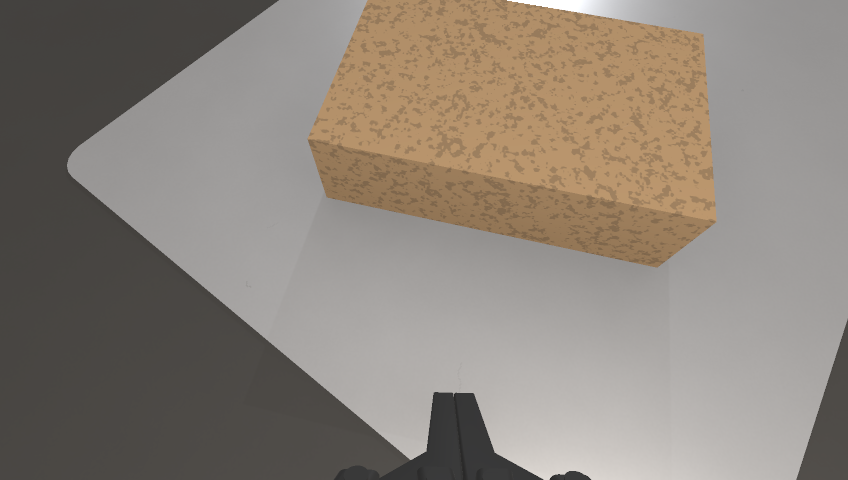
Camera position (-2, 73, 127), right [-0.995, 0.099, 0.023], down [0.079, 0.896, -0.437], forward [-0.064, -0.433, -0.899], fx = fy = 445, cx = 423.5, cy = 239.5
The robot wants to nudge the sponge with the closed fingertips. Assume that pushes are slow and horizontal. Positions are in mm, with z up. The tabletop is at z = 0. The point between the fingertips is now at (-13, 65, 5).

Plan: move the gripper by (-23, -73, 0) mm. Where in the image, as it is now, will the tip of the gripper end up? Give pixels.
(494, 172)

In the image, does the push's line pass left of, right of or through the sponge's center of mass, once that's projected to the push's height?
Through it

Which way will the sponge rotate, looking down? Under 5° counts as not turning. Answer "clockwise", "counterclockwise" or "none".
none
